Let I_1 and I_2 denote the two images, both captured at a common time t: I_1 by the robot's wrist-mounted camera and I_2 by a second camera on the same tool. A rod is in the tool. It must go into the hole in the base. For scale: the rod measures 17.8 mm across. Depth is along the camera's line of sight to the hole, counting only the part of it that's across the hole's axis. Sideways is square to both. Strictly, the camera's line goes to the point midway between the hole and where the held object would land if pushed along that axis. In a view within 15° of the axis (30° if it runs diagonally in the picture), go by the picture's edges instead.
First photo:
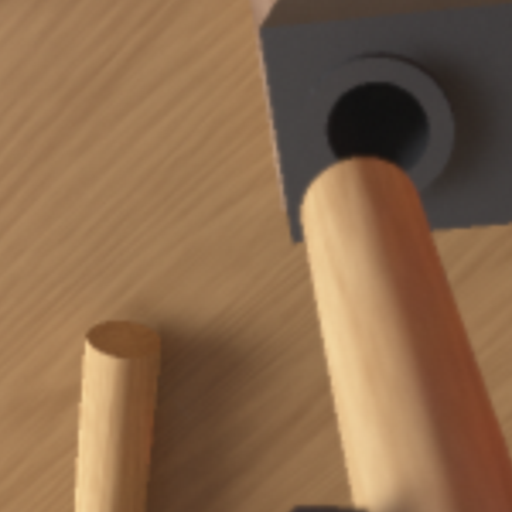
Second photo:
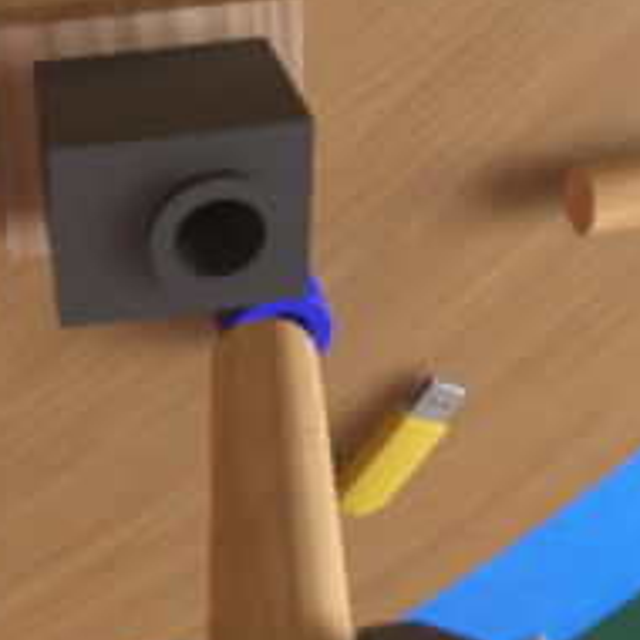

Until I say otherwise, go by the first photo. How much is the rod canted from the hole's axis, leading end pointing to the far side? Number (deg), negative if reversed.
-3
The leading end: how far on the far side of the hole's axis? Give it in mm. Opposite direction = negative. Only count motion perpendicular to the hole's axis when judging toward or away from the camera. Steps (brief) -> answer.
The first photo: leading end at (361, 211), hole at (377, 131)
The second photo: leading end at (264, 362), hole at (219, 239)
Let g be the gap along the axis, d the offset away from the first photo's camera, and s the offset to the right in the first photo
s ≈ -0.1 mm
In the first photo it looks 12.3 mm out along the axis: 0.33 g + 0.94 d = 12.3
In the second photo it looks 22.5 mm out along the axis: 0.58 g - 0.67 d - 0.46 s = 22.5
Solving: g = 38.3 mm, d = -0.4 mm
Final answer: -0.4
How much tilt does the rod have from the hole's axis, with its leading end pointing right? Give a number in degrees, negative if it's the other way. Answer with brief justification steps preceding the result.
Leading end at (361, 211)
50 mm back along its center line: (413, 407)
If it were straight, that would be at (328, 376)
The difference has a component of 90.0 px right
At about 8.61 px/mm, that's 90.0 / 8.61 = 10.5 mm
Its tail end leans asin(10.5 / 50) = 12° that way, so its leading end points left
Final answer: -12
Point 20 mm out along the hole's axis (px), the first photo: (369, 171)
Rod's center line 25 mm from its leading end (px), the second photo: (269, 450)
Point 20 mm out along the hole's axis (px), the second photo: (241, 298)
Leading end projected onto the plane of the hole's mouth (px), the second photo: (219, 240)
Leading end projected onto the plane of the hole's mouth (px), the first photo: (377, 129)
